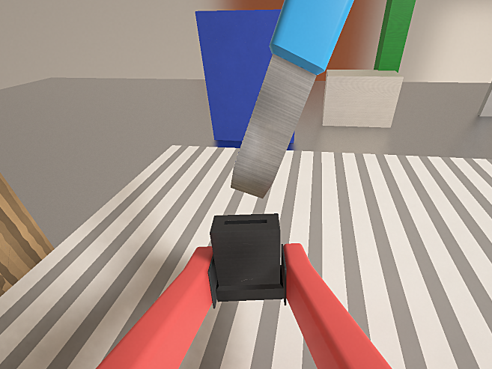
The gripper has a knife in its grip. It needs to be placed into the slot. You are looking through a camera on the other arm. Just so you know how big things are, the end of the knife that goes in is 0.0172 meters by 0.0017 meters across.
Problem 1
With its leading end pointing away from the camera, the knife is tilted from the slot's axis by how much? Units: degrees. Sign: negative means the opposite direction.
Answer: -9.9
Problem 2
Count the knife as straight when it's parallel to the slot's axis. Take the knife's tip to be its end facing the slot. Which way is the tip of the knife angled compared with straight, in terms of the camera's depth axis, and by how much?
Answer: Toward the camera, 9.9°
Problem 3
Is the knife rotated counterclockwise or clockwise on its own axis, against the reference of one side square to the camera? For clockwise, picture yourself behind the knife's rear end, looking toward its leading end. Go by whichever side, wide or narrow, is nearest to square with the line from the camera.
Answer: counterclockwise
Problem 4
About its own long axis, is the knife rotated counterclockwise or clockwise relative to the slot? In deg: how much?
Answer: counterclockwise, 3.2°
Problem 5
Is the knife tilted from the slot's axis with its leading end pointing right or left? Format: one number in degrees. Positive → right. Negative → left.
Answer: -23.8
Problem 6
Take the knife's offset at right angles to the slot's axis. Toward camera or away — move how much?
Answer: 4.2 mm toward the camera.
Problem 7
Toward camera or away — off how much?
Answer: 4.2 mm away from the camera.
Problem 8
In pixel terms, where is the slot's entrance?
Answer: [245, 222]
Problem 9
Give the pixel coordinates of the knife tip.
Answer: [246, 193]
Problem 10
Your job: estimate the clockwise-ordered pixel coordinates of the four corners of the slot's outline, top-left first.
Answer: [224, 221], [266, 219], [267, 223], [223, 224]
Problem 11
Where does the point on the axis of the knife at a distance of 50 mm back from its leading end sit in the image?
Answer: [294, 65]
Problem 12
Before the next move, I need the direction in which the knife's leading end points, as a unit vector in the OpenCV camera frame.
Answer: [-0.37, 0.87, 0.33]
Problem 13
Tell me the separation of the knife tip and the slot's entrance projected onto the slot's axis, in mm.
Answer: 11.6 mm
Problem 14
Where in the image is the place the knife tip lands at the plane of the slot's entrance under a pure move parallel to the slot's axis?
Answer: [248, 216]
